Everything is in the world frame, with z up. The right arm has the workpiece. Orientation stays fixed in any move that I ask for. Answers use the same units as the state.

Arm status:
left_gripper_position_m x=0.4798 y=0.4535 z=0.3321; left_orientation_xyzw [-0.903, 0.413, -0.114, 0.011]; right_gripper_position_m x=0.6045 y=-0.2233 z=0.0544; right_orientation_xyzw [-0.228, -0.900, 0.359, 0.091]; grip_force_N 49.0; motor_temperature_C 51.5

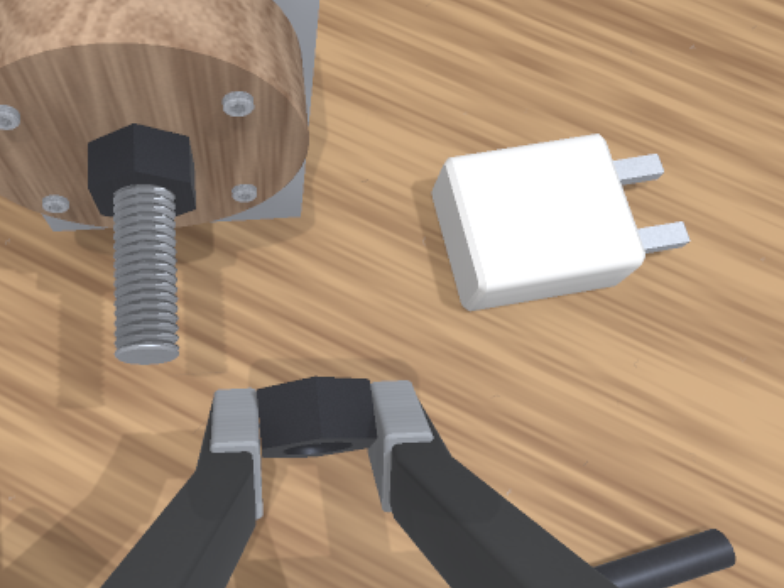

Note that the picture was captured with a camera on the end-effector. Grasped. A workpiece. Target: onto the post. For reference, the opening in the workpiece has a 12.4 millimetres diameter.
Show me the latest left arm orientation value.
[-0.903, 0.413, -0.114, 0.011]
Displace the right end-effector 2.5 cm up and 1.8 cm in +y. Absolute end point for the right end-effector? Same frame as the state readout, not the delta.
x=0.6045 y=-0.2053 z=0.0794
